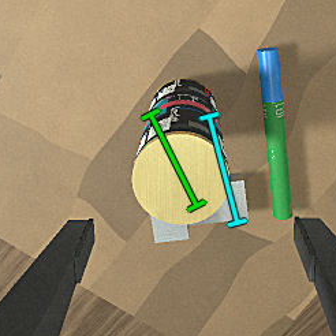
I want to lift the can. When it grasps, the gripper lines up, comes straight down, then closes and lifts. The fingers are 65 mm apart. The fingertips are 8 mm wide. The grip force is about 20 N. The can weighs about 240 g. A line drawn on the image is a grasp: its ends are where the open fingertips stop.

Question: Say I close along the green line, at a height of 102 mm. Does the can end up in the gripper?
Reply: Yes.
